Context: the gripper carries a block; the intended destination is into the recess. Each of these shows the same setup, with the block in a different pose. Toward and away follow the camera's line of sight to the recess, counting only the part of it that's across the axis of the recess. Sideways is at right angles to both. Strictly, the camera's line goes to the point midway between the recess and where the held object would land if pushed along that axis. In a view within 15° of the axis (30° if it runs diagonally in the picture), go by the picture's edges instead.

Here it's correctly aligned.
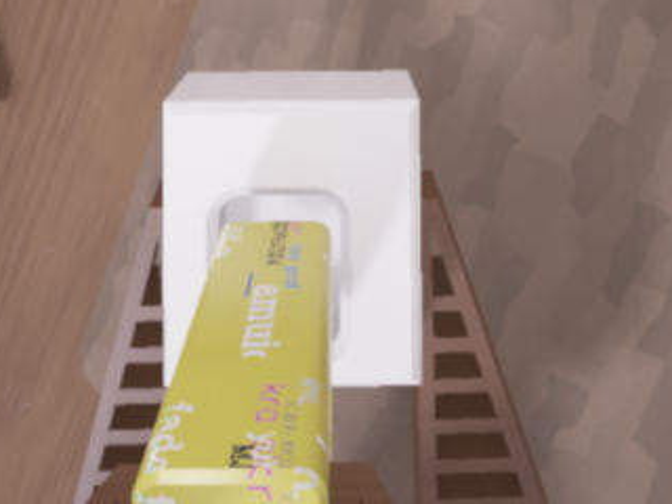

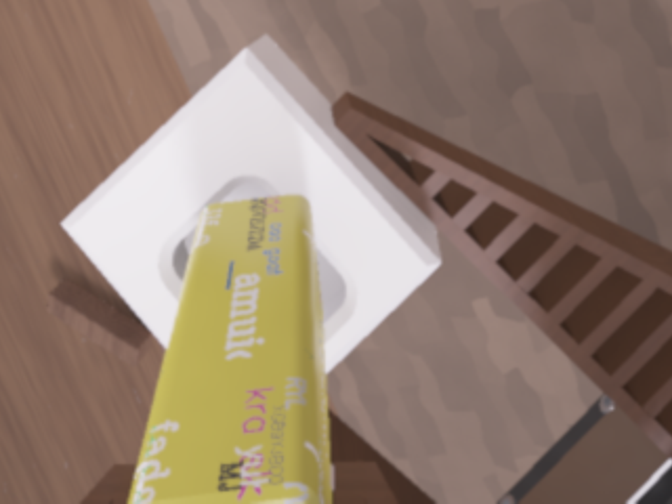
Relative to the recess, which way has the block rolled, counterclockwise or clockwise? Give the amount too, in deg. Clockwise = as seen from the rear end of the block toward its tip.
Clockwise, 38°
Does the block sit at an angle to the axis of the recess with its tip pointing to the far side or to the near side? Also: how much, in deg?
Near side, 6°
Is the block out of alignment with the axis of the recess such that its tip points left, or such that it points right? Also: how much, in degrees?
Left, 9°
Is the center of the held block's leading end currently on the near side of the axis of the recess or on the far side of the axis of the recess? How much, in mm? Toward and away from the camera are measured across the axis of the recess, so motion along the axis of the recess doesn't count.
Near side, 4.1 mm
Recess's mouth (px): (256, 279)
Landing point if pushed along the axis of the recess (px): (265, 257)

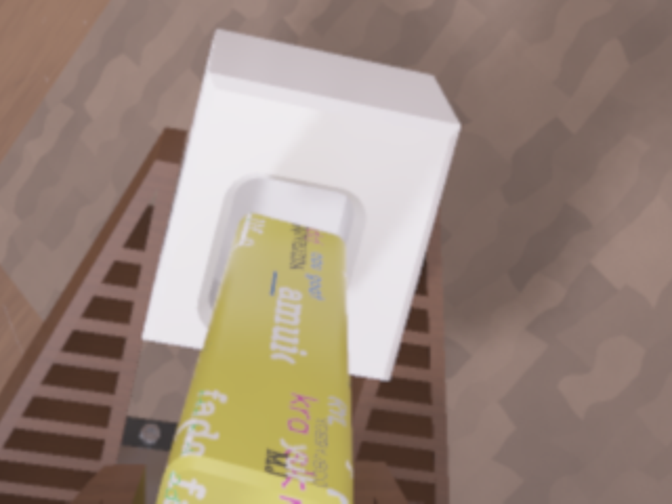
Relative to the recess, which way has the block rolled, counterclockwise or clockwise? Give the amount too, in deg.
Clockwise, 1°
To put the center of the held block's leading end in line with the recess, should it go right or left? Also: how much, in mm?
Right, 0.8 mm
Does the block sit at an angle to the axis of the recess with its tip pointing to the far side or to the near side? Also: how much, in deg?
Far side, 9°
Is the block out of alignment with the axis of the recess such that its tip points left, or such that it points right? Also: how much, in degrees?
Right, 5°
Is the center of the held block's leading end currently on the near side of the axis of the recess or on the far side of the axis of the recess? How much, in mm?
Far side, 1.9 mm
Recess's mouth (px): (281, 262)
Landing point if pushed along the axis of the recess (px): (277, 272)
